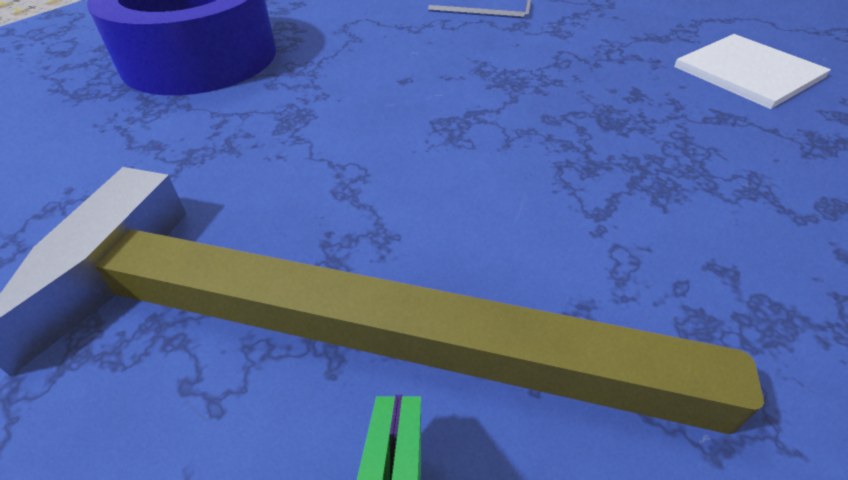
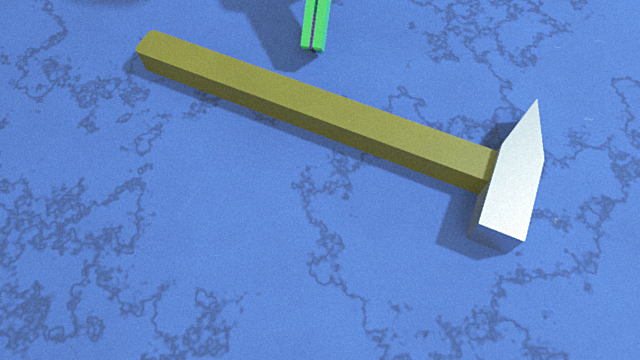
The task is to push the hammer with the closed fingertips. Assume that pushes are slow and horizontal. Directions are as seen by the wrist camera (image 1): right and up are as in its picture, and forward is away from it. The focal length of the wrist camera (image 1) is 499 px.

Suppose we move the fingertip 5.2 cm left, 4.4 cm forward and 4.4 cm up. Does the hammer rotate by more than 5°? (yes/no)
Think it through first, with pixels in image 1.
The push goes from (399, 429) to (278, 280).
In image 1, it goes mostly up.
The center of mass is at (139, 256).
The push's line passes right of the center of mass.
Pushing up, right of the center of mass, turns it counterclockwise.
Answer: yes

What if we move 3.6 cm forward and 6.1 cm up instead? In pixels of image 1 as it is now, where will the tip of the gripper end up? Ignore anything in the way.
(403, 239)

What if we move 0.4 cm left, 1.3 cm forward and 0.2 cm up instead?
(390, 410)

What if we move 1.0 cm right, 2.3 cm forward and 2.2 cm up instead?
(429, 345)
